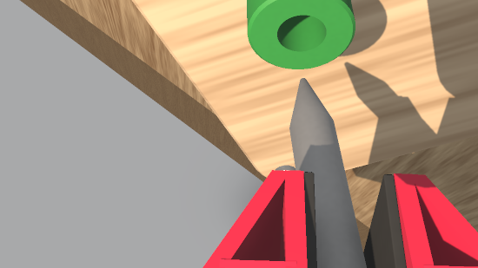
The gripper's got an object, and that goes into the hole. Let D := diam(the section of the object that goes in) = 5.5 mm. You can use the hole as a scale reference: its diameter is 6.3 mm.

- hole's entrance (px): [301, 33]
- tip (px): [303, 80]
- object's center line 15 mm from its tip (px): [319, 169]
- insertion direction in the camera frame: [-0.04, -0.70, 0.71]
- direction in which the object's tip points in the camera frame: [-0.09, -0.66, 0.75]
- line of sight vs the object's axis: 44°
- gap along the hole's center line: 1.7 mm
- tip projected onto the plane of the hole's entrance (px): [302, 71]
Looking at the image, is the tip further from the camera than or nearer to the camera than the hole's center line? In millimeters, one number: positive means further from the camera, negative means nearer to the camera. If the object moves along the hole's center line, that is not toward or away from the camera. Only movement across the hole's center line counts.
+6.8
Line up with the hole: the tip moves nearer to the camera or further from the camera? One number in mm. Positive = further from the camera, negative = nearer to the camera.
-6.8
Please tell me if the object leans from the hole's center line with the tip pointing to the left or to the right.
left
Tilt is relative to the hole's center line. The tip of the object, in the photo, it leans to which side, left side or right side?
left
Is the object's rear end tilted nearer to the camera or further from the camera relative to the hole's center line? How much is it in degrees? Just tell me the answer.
nearer, 3°
